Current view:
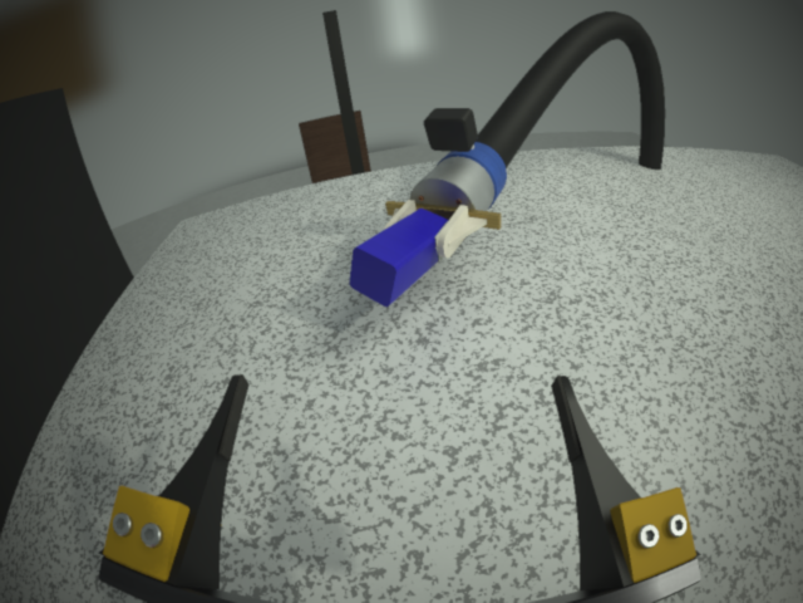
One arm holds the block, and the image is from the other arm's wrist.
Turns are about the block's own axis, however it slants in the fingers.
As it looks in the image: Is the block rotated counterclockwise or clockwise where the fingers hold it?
clockwise
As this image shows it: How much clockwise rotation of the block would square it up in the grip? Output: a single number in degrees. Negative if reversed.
-17
